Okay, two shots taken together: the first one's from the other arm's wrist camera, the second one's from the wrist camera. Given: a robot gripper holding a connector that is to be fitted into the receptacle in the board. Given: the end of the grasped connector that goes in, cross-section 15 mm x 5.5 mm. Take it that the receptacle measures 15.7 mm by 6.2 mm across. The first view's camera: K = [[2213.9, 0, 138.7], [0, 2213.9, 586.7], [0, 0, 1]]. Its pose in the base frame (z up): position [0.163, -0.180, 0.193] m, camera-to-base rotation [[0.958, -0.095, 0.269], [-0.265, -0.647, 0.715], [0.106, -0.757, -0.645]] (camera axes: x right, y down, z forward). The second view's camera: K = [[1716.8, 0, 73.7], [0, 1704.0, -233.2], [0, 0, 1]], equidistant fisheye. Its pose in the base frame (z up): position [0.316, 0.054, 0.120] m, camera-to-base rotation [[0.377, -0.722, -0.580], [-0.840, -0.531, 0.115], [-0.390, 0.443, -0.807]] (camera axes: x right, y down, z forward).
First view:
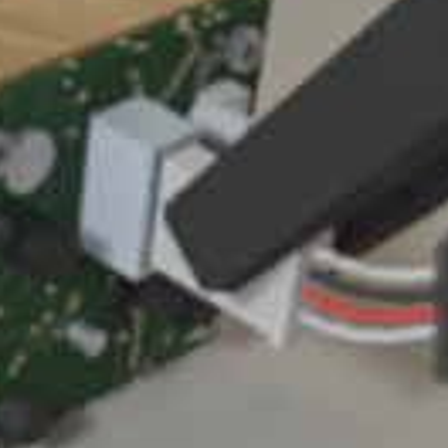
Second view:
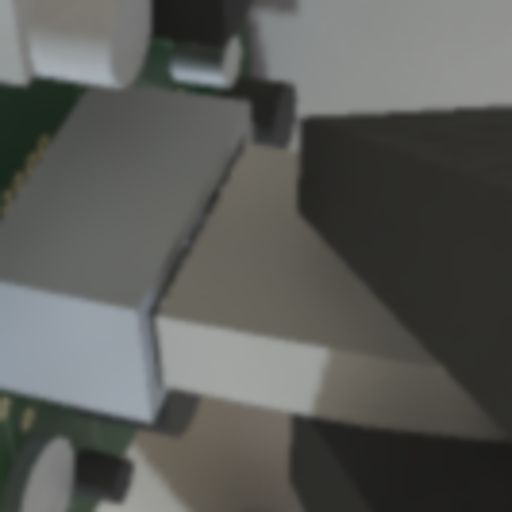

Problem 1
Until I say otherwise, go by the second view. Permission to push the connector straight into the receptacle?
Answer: Yes. It's lined up and straight, so push it straight in.

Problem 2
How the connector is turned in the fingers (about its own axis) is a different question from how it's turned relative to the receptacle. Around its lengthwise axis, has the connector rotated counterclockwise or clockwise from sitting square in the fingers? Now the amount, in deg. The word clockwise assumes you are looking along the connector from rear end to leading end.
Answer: counterclockwise, 26°
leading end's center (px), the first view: (169,203)
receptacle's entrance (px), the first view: (168,205)
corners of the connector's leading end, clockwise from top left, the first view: (161,156), (192,142), (177,248), (147,262)
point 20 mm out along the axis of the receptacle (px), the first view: (291,276)
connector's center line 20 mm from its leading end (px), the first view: (293,274)
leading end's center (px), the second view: (203,260)
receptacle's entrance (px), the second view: (203,257)
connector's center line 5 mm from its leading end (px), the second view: (288,275)
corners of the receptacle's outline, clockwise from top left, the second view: (244,132), (249,210), (158,390), (148,311)
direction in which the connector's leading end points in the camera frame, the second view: [-0.91, -0.08, 0.40]
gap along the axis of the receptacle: 0.2 mm
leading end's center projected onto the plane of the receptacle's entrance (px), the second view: (201,259)
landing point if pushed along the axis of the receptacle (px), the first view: (168,202)
